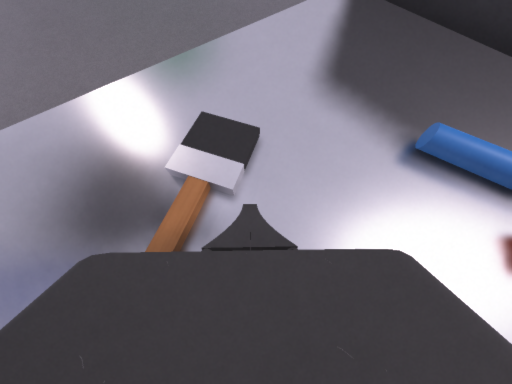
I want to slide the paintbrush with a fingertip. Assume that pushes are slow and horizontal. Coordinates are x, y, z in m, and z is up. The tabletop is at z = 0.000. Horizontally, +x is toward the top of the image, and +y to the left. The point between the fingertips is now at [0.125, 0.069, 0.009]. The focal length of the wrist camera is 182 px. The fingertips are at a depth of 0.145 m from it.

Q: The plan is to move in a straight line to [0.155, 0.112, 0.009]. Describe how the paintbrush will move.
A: It slides along with almost no turn.

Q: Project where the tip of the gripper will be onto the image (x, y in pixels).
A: [201, 175]

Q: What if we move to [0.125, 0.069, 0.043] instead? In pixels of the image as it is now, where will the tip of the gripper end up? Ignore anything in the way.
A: [249, 190]

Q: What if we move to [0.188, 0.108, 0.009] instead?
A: [209, 144]
